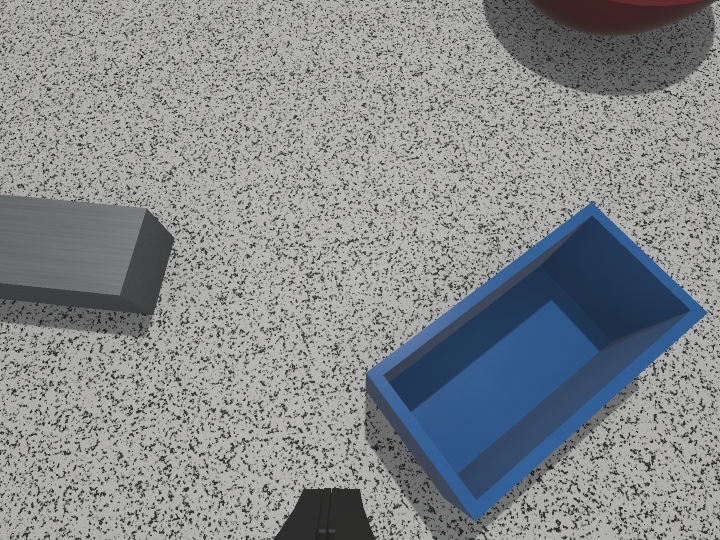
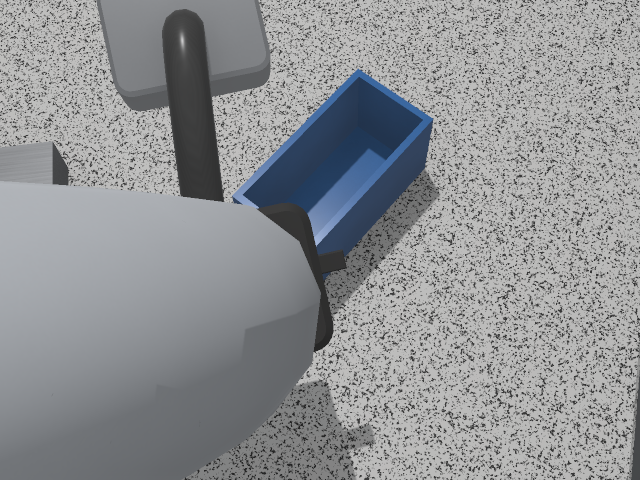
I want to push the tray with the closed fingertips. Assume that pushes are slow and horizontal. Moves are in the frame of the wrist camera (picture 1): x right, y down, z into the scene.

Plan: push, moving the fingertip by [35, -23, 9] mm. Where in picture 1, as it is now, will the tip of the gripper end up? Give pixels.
[436, 421]

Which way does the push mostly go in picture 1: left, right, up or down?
right

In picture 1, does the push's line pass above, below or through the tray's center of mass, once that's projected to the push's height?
Through it

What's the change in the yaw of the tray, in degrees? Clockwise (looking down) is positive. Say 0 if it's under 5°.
0

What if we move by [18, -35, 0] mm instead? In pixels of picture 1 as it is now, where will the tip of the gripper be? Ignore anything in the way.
[388, 393]
